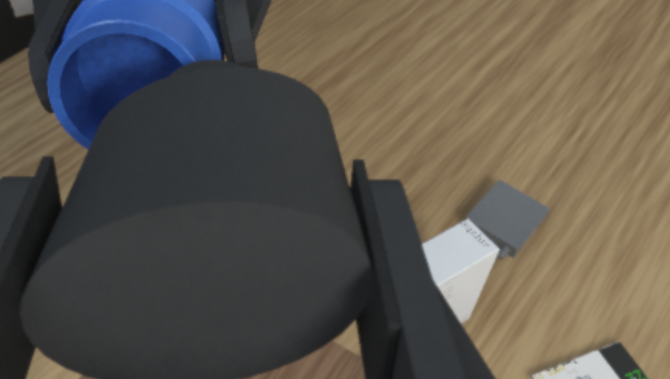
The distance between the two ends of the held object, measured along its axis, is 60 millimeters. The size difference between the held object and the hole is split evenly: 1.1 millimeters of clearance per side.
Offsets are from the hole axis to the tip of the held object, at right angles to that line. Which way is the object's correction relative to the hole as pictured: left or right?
Left
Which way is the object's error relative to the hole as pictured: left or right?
Right
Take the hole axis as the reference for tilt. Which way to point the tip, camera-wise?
Toward the camera.
